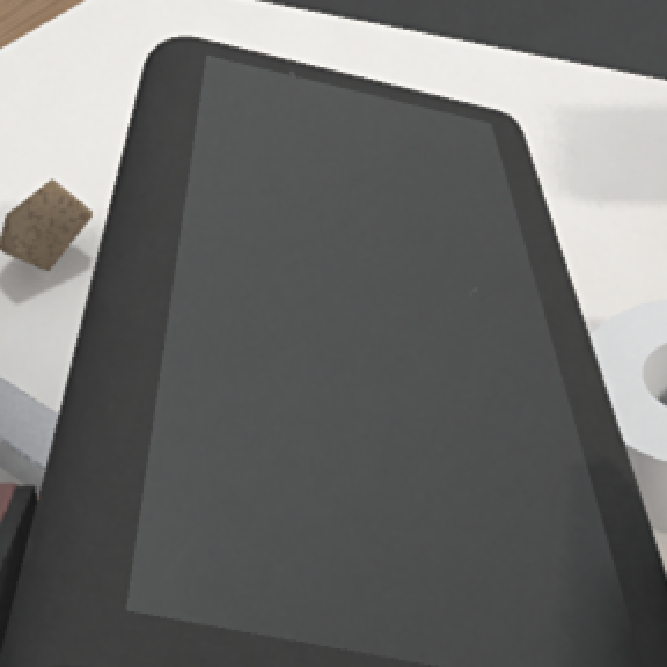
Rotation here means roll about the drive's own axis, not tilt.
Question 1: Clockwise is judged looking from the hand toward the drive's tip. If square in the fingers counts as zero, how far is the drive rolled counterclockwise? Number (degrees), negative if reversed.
-19
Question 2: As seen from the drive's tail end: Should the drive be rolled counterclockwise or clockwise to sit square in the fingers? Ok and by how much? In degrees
Counterclockwise, 19 degrees
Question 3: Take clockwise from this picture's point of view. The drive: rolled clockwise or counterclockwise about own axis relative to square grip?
Clockwise
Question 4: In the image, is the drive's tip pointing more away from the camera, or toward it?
Away
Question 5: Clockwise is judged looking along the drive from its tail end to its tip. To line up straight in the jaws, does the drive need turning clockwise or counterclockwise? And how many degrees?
Counterclockwise, 19 degrees
